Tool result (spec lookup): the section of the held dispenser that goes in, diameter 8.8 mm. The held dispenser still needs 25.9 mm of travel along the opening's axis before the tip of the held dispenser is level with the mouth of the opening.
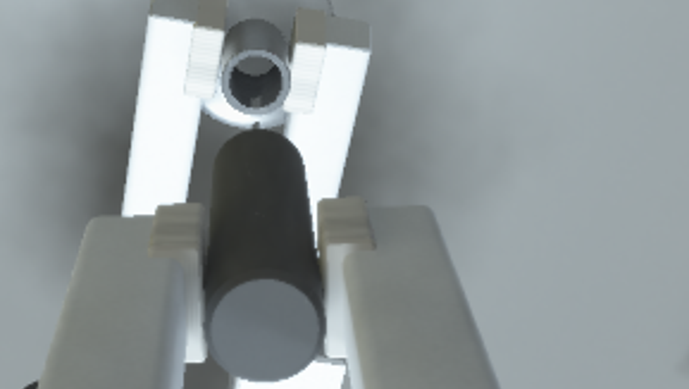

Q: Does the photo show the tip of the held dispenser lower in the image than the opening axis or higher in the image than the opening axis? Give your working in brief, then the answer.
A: Tip at x=257, y=126, opening at x=255, y=82
Gap along the axis ≈ 25.9 mm
Pushed straight in, it lands at x=256, y=91
Its miss has a component of 9.1 px down in the image
Scale that way ≈ 4.86 px/mm
Offset = 9.1 / 4.86 = 1.9 mm
So: Lower
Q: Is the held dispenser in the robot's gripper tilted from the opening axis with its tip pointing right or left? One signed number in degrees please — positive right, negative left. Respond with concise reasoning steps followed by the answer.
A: Tip at x=257, y=126
50 mm back along its center line: x=260, y=214
If it were straight, that would be at x=260, y=215
The difference has a component of 0.5 px right
At about 6.62 px/mm, that's 0.5 / 6.62 = 0.1 mm
Its back end leans asin(0.1 / 50) = 0° that way
So: 0
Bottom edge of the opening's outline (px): x=256, y=108
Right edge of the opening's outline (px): x=282, y=82
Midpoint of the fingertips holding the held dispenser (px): x=262, y=255
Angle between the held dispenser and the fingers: 0°
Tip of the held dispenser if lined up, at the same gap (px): x=257, y=116
